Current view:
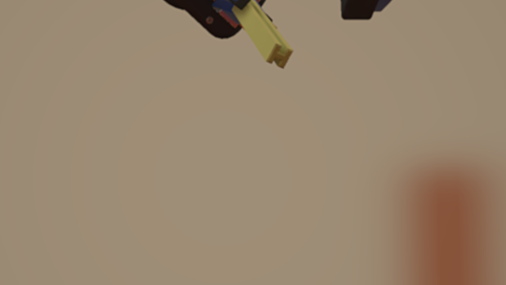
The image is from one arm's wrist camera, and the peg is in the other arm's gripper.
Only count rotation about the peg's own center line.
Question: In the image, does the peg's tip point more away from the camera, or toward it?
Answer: Toward
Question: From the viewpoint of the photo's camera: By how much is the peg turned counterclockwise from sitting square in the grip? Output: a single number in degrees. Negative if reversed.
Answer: 19.4
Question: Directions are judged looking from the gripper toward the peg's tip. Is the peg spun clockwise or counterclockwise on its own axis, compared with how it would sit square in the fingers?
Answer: Clockwise
